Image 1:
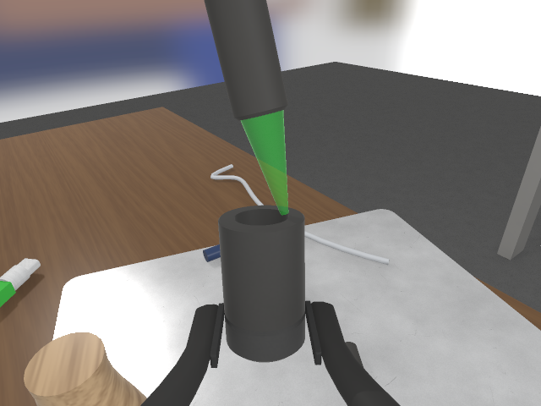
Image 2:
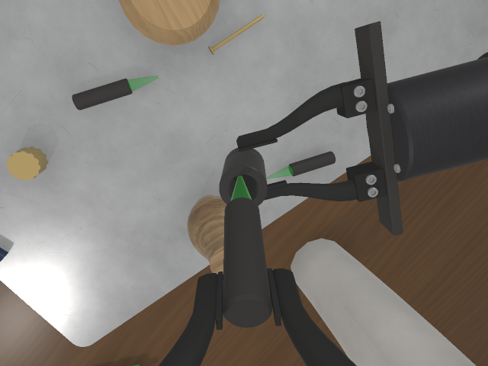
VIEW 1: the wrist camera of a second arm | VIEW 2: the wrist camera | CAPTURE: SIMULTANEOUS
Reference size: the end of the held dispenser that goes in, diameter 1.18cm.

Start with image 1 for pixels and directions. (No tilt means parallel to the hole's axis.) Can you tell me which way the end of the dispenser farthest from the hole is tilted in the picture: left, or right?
Left
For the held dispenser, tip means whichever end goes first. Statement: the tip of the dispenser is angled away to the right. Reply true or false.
true
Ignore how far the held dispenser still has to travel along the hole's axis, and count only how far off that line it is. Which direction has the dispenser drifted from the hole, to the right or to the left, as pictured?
It has drifted to the right.
